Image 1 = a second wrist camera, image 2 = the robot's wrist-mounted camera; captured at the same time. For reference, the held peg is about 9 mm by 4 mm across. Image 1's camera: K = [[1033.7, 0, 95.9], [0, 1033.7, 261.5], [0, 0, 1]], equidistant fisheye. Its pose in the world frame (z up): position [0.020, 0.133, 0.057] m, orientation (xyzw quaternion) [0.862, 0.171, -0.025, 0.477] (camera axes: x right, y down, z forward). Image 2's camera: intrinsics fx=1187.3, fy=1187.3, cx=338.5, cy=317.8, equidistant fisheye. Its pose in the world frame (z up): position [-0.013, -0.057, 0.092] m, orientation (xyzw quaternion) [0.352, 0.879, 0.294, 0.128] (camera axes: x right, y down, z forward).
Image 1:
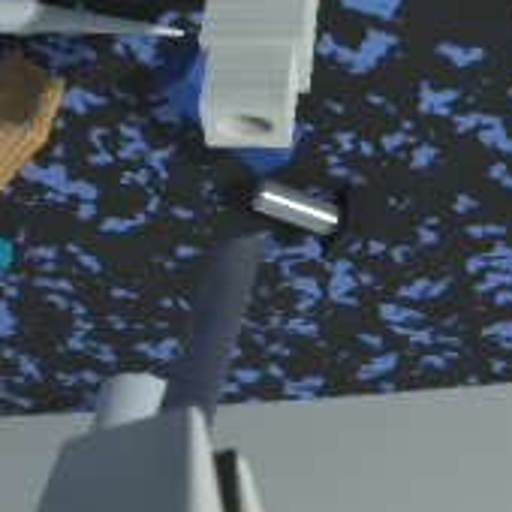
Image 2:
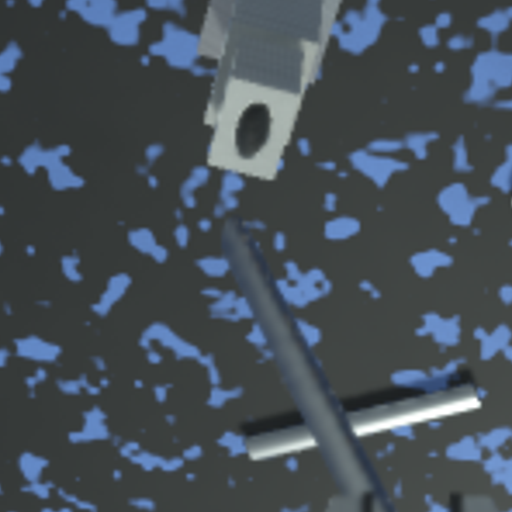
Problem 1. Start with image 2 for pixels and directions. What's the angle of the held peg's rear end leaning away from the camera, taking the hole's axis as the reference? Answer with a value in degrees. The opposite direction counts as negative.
3
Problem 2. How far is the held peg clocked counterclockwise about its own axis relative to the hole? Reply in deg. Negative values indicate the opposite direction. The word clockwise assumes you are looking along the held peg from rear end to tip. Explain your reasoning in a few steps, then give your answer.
Across its tip, its midline runs from (223, 240) to (244, 236)
Matched to the hole, that would run from (224, 238) to (243, 238)
So it's rolled about 17° counterclockwise
=> 17
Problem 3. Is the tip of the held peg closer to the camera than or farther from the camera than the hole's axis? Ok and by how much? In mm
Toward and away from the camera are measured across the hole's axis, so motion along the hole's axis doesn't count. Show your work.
Image 2: tip at (234, 238), hole at (252, 130)
Image 1: tip at (239, 246), hole at (245, 126)
Let g be the gap along the axis, d the offset away from image 2's camera, and s the offset to the right in image 2
s ≈ -0.1 mm
In image 2 it looks 15.2 mm out along the axis: 0.48 g + 0.88 d = 15.2
In image 1 it looks 20.0 mm out along the axis: 0.74 g - 0.22 d - 0.63 s = 20.0
Solving: g = 27.6 mm, d = 2.2 mm
=> 2.2 mm farther
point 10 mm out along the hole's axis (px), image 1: (238, 167)
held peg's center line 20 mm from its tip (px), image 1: (218, 311)
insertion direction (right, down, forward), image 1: [0.21, -0.81, 0.54]
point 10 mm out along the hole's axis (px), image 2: (247, 161)
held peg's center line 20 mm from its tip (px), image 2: (282, 334)
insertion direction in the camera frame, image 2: [0.02, -0.61, 0.79]
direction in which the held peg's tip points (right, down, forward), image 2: [-0.37, -0.66, 0.66]
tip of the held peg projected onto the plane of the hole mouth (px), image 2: (249, 142)
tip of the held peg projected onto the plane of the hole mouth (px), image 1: (257, 126)
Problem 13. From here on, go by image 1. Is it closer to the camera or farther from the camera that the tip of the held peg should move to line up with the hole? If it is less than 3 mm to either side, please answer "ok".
ok
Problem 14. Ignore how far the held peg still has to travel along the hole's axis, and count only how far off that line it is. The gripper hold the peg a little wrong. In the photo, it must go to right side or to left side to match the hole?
Left side
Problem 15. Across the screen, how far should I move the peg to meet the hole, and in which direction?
2.2 mm to the left
